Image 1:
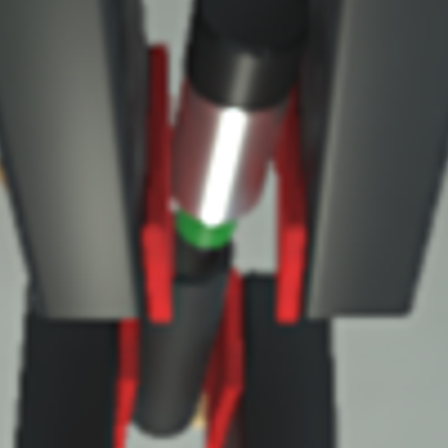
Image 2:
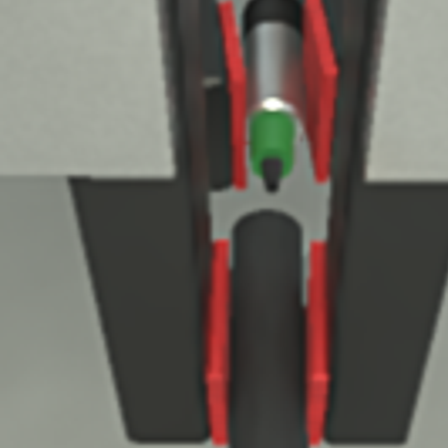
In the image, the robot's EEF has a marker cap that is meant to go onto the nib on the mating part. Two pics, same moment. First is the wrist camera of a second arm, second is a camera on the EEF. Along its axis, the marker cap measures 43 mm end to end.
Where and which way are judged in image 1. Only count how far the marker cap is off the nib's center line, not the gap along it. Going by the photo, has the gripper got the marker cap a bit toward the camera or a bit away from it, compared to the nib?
A bit away from the camera, 3 mm.
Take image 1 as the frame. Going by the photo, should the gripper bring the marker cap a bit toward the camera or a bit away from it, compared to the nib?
A bit toward the camera, 3 mm.
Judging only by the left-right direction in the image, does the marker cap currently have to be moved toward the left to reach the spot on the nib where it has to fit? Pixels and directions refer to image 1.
No
